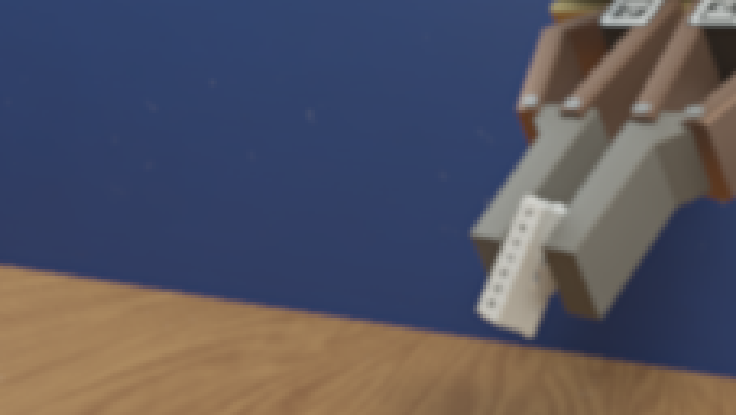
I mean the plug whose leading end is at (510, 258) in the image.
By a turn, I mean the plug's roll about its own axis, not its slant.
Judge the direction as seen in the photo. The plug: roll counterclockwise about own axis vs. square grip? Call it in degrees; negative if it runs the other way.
-17
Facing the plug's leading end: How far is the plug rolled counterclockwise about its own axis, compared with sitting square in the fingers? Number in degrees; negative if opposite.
-17
